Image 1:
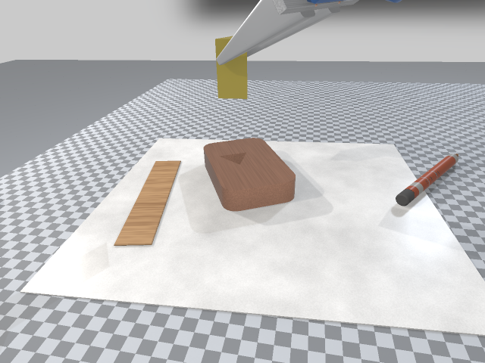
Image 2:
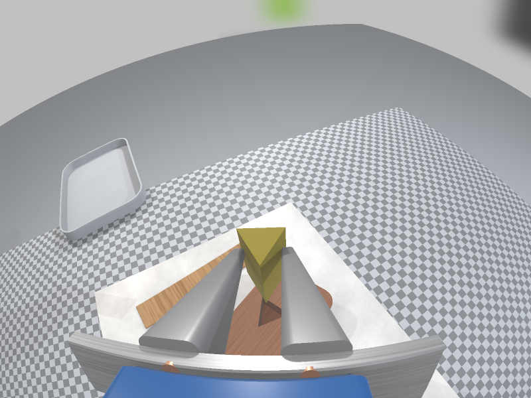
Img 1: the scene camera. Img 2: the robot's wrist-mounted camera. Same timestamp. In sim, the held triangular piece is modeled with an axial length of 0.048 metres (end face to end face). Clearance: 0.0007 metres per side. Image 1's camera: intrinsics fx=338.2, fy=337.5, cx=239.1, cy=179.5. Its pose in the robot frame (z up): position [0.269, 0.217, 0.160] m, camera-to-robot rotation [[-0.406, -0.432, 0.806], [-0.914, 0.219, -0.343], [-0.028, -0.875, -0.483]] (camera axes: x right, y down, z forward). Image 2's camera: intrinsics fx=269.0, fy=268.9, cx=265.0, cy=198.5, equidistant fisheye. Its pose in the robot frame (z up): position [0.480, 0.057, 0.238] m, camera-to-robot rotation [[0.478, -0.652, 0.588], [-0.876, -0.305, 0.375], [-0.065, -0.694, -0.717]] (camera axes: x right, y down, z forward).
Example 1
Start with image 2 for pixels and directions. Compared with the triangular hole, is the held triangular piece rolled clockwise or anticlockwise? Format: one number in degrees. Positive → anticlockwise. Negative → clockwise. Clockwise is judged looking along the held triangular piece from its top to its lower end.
36.2

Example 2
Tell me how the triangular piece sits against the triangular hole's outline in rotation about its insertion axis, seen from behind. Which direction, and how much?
Counterclockwise, 36.2 degrees

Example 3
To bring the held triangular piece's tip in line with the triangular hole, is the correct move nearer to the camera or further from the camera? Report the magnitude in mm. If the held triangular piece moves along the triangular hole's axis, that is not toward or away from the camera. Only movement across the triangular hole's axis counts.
further, 0.6 mm
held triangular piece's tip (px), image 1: (234, 96)
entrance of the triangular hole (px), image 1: (235, 157)
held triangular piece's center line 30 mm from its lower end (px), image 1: (233, 61)
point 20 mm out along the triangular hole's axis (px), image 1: (234, 138)
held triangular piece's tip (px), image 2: (266, 281)
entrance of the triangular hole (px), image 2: (269, 312)
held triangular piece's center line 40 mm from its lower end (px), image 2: (261, 248)
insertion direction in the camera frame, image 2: [0.07, 0.69, 0.72]
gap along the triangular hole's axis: 59.7 mm
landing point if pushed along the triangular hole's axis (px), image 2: (270, 312)
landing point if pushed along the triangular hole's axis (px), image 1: (236, 157)
